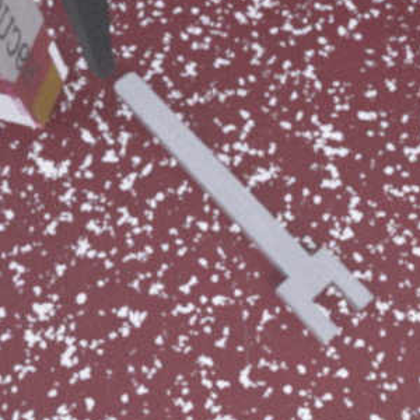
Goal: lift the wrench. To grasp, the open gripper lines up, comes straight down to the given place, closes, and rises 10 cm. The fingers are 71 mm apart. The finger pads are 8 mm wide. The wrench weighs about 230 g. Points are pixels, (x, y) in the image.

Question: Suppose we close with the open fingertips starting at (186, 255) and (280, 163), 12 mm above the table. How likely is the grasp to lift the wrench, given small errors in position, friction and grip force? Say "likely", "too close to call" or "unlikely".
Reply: unlikely
